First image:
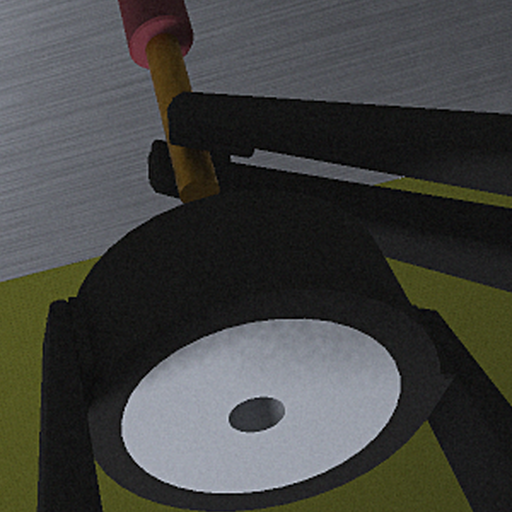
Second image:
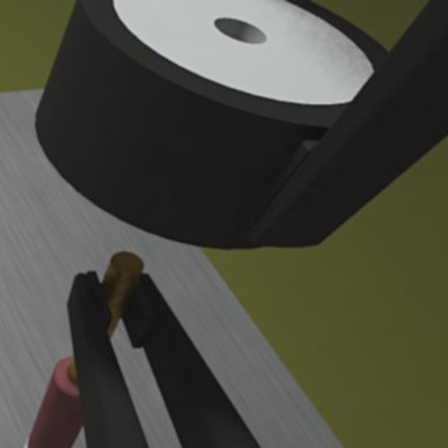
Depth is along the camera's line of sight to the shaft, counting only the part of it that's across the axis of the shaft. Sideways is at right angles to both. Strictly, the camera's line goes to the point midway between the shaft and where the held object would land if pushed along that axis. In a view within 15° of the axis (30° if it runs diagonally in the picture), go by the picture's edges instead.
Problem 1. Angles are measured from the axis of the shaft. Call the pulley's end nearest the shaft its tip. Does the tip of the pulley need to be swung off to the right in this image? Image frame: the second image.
Yes.
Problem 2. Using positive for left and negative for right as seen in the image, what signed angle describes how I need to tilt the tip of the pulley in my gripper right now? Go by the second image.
-7°
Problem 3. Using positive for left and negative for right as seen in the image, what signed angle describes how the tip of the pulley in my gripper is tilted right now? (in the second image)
7°
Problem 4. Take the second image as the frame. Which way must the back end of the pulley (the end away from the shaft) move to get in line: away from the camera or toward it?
Toward it
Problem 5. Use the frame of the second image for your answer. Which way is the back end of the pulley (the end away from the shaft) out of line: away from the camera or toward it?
Away from the camera
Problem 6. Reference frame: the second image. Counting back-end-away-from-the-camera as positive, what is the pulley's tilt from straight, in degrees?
5 degrees
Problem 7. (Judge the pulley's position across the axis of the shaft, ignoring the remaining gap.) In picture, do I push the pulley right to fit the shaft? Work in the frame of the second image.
Yes
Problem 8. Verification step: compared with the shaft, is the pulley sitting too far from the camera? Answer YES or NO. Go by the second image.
YES
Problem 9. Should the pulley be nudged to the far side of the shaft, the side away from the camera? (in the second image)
No
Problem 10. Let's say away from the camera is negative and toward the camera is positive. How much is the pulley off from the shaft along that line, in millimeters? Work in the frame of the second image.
-0.8 mm
